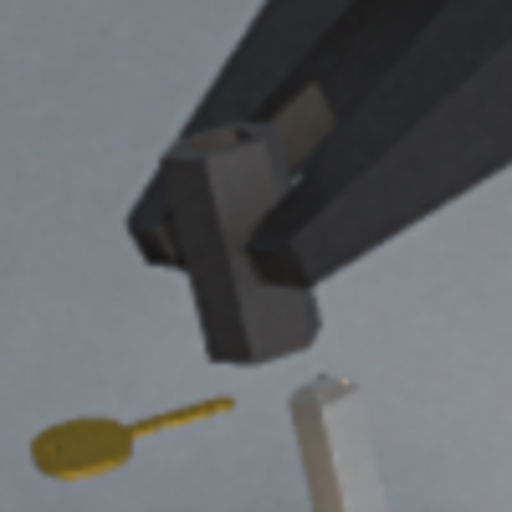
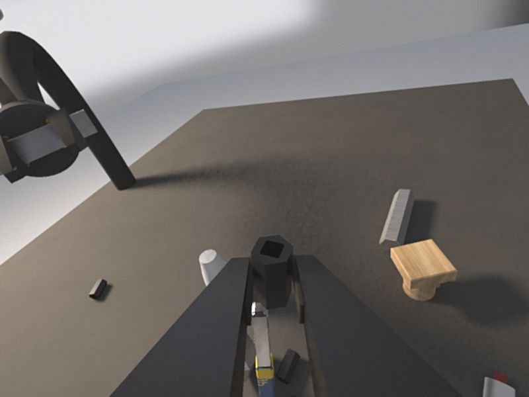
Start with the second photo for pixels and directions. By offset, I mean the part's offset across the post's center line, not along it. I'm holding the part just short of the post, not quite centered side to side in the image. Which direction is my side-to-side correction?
Leftward.
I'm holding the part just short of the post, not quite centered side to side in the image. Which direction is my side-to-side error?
Rightward.
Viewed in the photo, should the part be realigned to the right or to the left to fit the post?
Left
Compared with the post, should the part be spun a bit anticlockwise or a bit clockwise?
anticlockwise
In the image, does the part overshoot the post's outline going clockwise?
Yes.
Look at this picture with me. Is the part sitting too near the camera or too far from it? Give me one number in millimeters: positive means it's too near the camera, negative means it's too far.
-1.9 mm
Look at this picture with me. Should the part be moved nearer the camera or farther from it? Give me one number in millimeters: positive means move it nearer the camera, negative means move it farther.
+1.9 mm
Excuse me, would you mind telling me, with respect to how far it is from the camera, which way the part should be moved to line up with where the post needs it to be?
Nearer the camera
